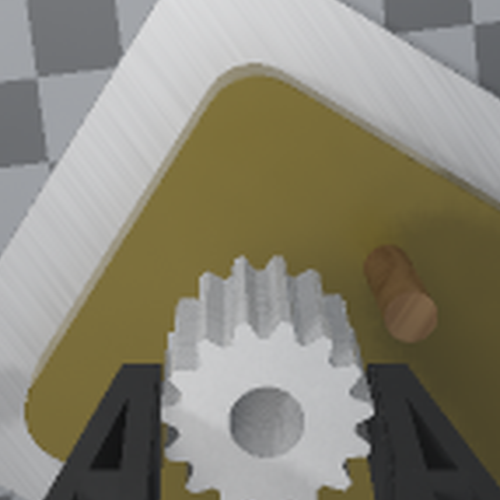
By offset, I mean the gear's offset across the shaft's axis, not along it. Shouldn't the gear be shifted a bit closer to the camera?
No
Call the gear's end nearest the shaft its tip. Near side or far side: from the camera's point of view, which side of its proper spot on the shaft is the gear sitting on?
Near side
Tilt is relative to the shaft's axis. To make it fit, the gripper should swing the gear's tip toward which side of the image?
Left
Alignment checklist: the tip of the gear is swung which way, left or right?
right
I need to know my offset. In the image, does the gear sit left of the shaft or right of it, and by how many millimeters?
Left of it, 25.8 mm
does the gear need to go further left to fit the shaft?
no
